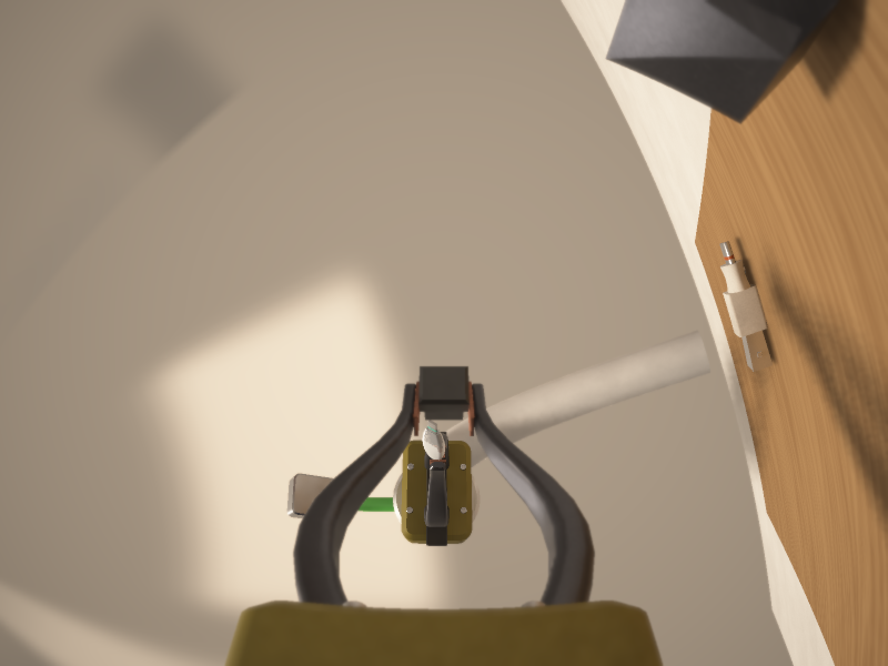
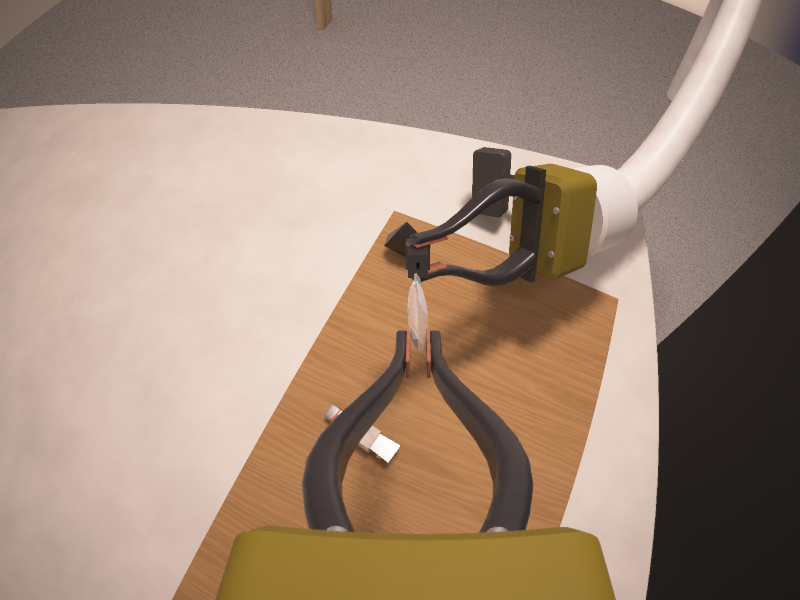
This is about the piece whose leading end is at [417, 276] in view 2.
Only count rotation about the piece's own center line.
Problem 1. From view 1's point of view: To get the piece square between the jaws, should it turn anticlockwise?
Yes
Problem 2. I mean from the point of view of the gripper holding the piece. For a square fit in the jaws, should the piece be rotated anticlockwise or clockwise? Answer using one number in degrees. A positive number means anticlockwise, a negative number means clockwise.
-32
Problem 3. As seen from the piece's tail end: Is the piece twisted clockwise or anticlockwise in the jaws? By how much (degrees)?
Anticlockwise, 32 degrees
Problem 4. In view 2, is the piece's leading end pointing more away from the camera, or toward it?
Away
